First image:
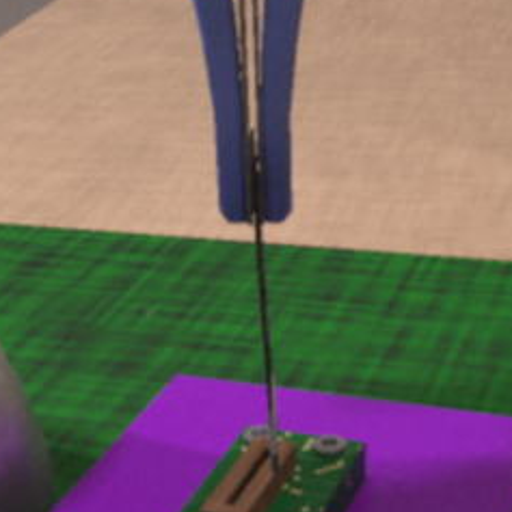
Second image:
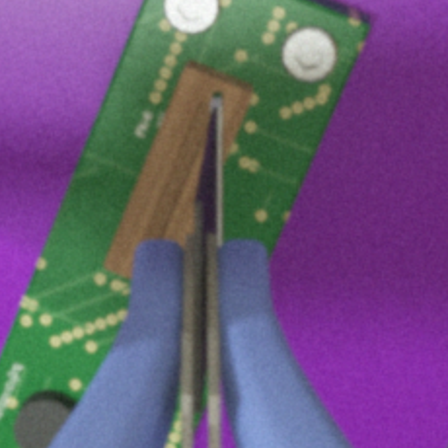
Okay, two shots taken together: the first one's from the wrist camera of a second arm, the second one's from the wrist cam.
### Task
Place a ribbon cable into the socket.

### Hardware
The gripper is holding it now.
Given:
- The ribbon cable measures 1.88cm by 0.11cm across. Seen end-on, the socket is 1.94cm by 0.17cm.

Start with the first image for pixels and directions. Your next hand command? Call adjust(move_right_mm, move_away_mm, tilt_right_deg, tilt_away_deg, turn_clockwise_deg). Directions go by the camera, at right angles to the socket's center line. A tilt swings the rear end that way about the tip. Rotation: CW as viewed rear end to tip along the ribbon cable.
adjust(-5.0, -1.9, -1, -2, 22)
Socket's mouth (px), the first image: (249,475)
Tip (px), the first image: (274,446)
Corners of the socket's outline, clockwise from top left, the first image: (265,447), (273,448), (233,504), (224,503)
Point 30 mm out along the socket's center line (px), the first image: (234,327)
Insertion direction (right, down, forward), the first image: [0.04, 0.84, 0.55]
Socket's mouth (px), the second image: (177,182)
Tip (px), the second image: (217,173)
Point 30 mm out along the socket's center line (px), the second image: (158,254)
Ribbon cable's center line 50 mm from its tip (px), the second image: (200,290)
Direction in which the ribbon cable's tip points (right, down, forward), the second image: [0.04, -0.21, 0.98]
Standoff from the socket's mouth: 4.3 mm
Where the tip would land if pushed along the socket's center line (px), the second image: (219,164)
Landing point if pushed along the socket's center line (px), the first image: (276,466)
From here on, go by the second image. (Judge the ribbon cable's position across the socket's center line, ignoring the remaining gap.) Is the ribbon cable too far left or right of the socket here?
right
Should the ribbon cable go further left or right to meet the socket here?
left
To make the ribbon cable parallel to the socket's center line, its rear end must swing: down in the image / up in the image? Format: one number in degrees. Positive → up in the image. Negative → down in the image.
-2
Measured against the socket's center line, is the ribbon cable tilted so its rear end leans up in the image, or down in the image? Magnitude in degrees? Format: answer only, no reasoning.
Up, 2°
